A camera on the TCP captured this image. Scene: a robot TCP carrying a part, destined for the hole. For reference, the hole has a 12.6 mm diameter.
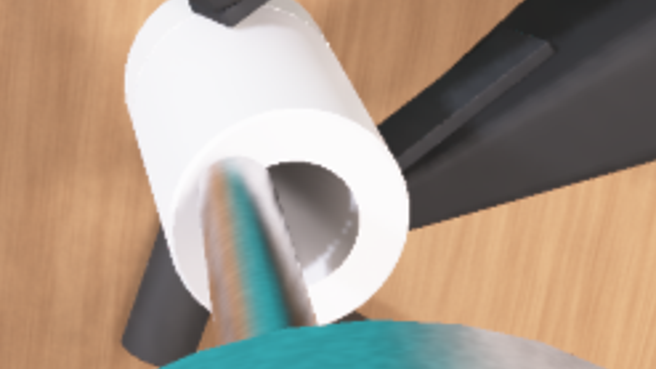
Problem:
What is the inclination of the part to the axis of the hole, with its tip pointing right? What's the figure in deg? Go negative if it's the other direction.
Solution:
4
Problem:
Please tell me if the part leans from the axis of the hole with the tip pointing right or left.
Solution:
Right
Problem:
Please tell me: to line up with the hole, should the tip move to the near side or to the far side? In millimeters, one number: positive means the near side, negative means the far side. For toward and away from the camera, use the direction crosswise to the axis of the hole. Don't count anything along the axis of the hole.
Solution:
-5.8
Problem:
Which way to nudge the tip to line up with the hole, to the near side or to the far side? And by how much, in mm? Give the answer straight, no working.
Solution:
Far side, 5.8 mm
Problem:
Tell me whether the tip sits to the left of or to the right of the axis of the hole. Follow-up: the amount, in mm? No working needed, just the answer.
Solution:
Left, 3.3 mm
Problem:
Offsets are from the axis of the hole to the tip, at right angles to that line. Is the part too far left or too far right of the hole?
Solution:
left
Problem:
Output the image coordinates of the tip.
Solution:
(235, 191)
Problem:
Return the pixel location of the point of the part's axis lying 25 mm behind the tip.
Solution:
(267, 334)
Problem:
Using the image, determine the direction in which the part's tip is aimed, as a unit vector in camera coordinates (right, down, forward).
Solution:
[-0.18, -0.56, 0.81]
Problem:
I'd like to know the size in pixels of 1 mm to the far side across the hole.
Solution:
10.1
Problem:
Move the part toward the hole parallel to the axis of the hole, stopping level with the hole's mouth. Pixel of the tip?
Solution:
(233, 185)
